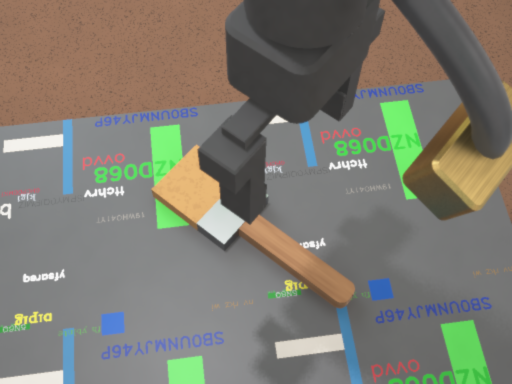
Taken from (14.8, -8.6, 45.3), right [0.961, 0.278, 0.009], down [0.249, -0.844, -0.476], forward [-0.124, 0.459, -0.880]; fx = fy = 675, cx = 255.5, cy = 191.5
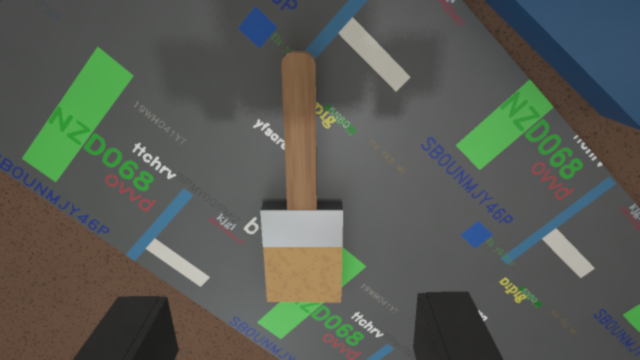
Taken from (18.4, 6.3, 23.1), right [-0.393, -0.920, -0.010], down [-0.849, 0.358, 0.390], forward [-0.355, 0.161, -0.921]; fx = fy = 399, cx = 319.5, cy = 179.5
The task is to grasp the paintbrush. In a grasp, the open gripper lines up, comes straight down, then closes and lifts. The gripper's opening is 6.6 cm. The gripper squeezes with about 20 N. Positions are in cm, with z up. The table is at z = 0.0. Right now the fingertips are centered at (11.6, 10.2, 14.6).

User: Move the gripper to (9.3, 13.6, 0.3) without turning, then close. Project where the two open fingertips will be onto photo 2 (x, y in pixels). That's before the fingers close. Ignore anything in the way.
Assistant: (223, 204) and (326, 202)

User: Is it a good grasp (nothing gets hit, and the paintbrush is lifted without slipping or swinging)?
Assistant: No.
